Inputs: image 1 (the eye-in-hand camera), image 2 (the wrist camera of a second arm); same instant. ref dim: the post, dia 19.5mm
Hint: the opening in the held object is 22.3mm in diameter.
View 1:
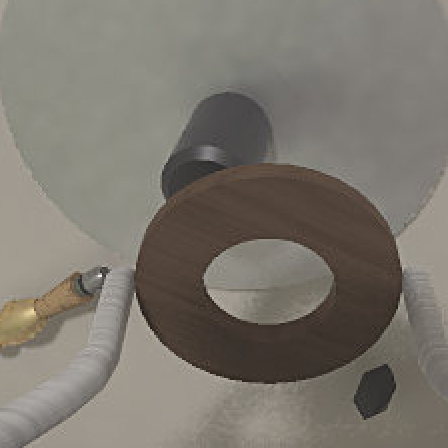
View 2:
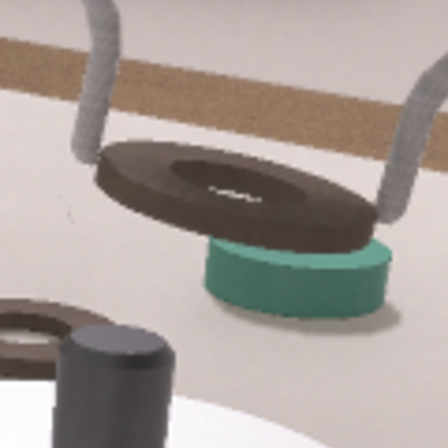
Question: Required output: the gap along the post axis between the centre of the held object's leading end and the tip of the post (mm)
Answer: 23.1
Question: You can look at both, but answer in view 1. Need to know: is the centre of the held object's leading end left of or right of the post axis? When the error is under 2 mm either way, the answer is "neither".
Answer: Right
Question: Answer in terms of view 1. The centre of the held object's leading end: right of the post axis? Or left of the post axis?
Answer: Right
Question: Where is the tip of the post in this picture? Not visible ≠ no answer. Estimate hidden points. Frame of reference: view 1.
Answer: (205, 193)
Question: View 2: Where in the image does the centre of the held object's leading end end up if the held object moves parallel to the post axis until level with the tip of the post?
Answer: (214, 347)
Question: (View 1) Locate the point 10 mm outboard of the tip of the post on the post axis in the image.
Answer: (194, 221)
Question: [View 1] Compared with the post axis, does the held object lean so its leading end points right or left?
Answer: Left
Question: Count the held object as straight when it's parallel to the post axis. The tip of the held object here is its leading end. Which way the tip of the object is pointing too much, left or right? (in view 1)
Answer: It points too much to the left.
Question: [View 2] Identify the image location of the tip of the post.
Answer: (118, 338)
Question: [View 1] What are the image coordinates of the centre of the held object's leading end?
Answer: (268, 276)
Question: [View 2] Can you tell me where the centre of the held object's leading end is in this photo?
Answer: (231, 208)
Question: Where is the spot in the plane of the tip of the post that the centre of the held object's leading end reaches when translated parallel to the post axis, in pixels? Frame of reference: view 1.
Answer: (283, 203)
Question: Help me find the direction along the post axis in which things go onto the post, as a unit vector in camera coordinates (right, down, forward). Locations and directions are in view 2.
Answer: [-0.06, 0.91, 0.40]
